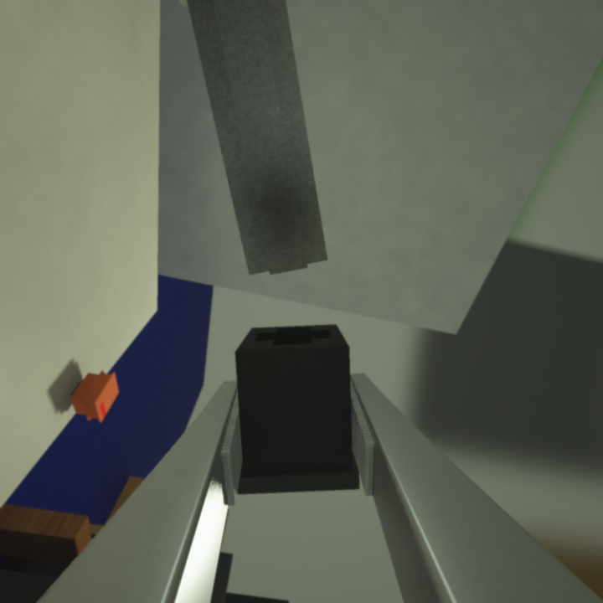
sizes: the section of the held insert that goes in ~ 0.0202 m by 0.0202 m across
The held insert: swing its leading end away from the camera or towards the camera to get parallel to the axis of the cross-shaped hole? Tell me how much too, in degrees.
8° towards
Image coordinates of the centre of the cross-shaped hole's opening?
[293, 335]
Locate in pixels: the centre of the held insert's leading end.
[288, 264]
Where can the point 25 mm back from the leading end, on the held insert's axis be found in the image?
[268, 165]
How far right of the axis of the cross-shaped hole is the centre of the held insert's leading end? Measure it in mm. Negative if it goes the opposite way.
-1
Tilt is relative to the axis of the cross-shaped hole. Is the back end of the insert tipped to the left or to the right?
left
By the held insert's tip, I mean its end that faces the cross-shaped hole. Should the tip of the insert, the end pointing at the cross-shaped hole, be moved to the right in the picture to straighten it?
No
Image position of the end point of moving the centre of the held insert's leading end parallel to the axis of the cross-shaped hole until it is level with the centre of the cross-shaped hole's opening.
[291, 340]
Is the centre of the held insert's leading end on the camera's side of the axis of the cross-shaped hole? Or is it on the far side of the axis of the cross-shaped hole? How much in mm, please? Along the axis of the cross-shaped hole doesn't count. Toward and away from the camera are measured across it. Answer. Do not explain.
6 mm to the camera's side
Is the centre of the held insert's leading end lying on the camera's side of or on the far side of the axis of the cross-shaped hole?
Camera's side
